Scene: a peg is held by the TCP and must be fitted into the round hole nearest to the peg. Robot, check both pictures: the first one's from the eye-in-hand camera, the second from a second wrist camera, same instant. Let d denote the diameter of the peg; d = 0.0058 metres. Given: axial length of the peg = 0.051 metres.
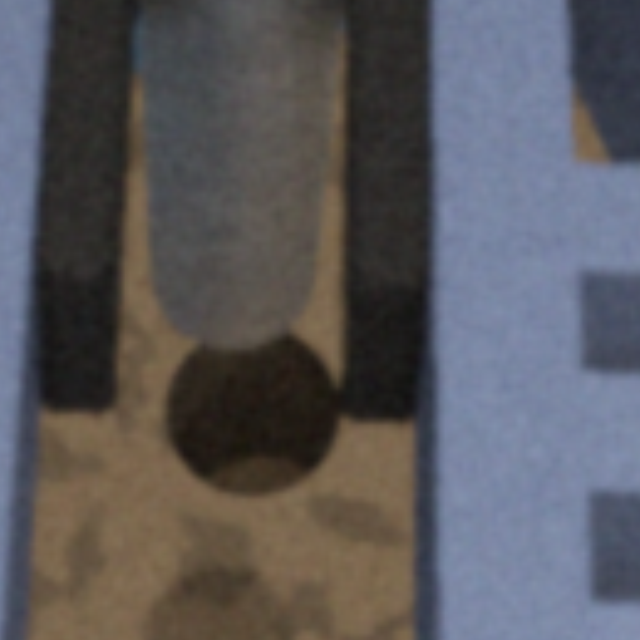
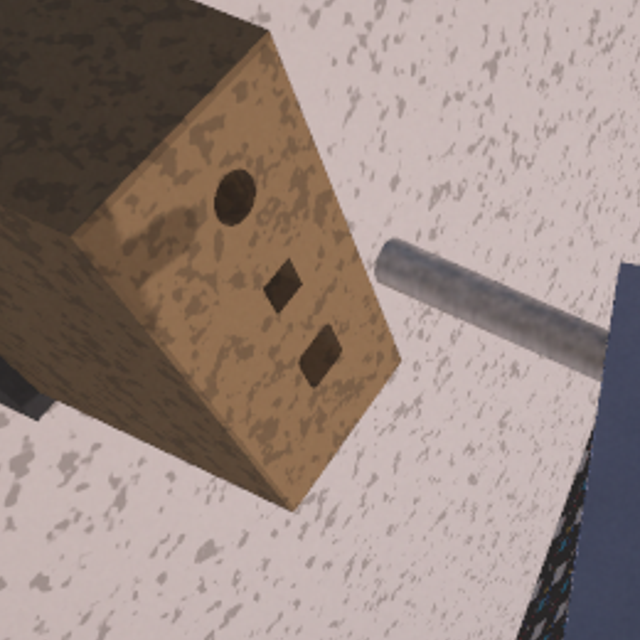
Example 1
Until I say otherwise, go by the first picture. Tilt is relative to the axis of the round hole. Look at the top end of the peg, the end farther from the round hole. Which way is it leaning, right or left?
Right
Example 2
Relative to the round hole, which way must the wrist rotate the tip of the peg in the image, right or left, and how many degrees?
Right, 2 degrees
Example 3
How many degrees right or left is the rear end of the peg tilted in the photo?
2° right.
